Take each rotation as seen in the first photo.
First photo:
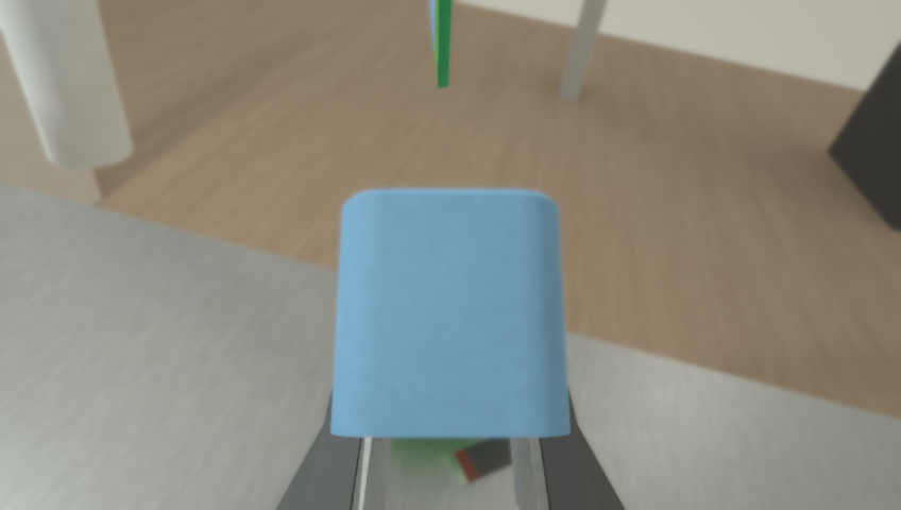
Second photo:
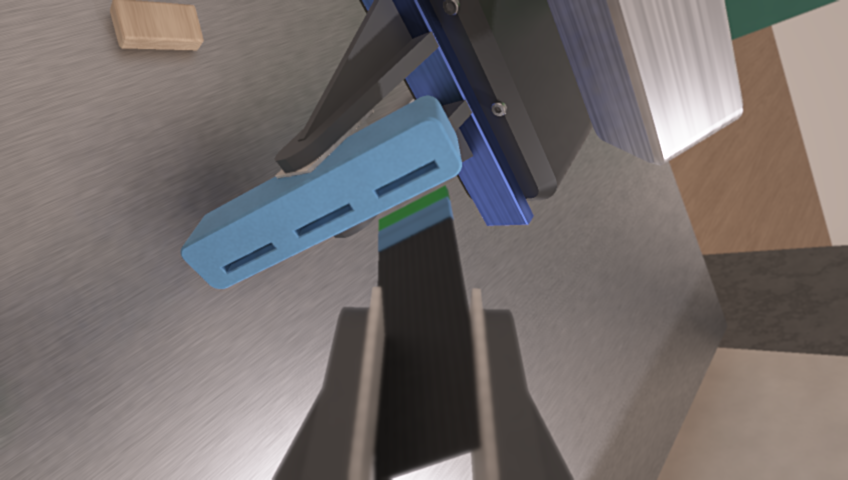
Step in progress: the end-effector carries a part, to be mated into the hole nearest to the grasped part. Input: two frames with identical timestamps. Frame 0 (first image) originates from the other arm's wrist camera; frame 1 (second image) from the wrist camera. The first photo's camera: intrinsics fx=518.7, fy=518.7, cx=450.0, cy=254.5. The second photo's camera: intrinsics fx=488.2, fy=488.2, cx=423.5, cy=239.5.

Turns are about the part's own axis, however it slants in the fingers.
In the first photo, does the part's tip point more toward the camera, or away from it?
Toward

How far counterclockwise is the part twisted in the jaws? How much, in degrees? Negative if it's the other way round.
-30

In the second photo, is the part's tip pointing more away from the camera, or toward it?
Away

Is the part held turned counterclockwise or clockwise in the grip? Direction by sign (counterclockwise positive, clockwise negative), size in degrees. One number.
-30
